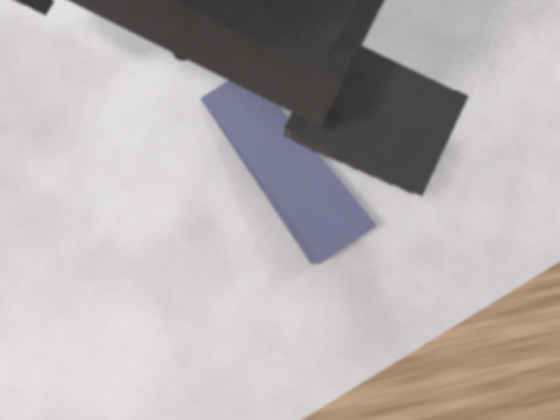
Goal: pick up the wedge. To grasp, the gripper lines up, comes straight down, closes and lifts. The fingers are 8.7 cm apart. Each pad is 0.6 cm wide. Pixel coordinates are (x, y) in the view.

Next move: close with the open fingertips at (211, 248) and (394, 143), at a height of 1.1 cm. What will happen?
It's held firmly, and lifts cleanly.
